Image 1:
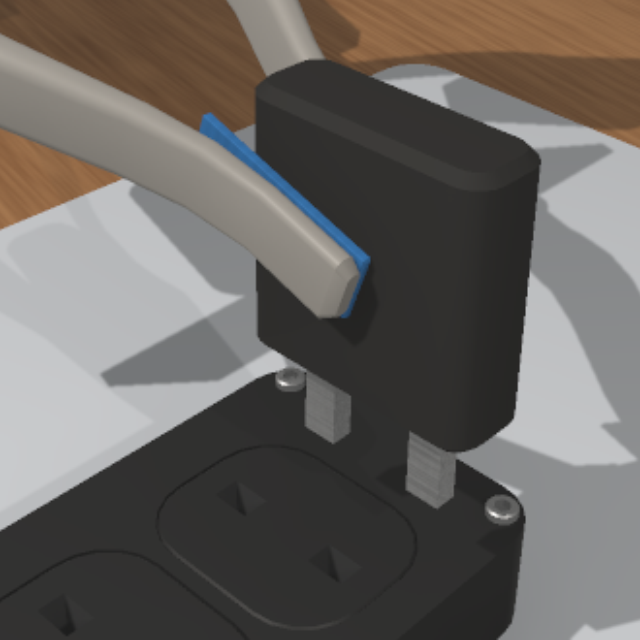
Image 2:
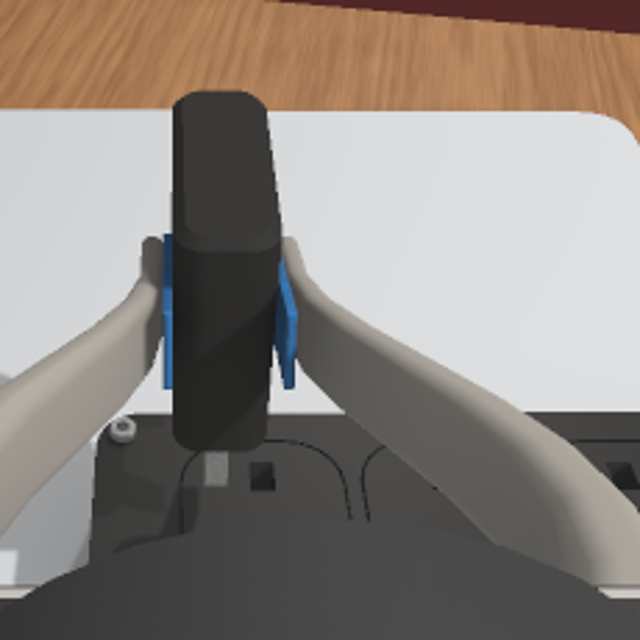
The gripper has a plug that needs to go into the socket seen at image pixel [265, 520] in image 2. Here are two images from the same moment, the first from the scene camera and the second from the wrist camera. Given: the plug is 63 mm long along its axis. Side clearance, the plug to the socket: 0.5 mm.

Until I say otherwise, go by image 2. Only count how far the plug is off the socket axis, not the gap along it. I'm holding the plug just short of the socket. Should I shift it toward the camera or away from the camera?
I should shift it toward the camera.
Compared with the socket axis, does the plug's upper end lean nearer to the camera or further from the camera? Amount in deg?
0°
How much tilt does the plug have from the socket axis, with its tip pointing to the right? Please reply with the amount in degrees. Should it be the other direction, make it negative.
0
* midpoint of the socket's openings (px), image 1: [286, 529]
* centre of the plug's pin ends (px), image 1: [377, 462]
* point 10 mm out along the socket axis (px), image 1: [287, 483]
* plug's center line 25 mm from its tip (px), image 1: [382, 334]
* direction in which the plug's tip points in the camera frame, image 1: [-0.04, 0.88, 0.48]
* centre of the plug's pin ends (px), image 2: [213, 429]
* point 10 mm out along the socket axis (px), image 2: [268, 485]
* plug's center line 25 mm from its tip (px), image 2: [217, 333]
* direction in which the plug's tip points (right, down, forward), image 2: [0.00, 0.79, 0.62]
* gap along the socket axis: 14.3 mm
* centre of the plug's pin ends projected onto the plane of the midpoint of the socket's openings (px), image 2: [211, 479]
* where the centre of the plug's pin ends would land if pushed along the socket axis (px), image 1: [373, 529]
